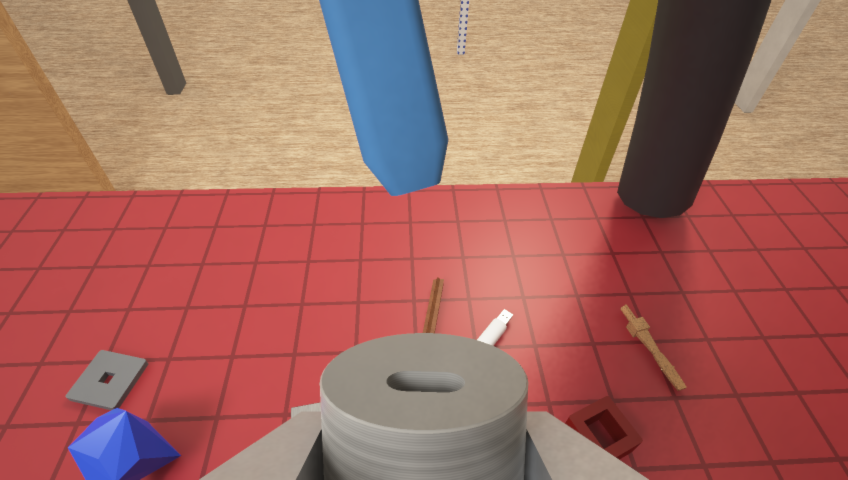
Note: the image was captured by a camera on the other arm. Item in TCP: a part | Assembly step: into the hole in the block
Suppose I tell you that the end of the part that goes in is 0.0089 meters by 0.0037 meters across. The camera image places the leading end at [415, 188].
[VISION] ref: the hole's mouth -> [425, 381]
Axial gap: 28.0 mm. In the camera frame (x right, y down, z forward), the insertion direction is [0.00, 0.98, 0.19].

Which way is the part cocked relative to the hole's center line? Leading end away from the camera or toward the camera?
away
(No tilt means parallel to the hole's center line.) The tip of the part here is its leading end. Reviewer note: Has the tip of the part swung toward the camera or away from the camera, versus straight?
The tip has swung 7° away from the camera.
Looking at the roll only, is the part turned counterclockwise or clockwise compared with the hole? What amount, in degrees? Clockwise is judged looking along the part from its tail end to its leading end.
counterclockwise, 17°
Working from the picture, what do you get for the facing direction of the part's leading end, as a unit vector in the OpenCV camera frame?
[0.23, 0.93, 0.30]
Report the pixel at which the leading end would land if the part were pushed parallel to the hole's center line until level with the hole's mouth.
[416, 435]
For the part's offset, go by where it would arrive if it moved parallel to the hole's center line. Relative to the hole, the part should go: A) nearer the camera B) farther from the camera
B
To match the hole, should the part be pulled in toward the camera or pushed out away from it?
Pushed out
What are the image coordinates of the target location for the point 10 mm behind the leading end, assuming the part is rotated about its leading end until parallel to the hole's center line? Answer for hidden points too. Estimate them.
[415, 86]
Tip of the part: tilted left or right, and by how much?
Right by 13°
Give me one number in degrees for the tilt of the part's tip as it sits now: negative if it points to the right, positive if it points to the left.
-13°
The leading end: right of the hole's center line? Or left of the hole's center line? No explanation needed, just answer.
left
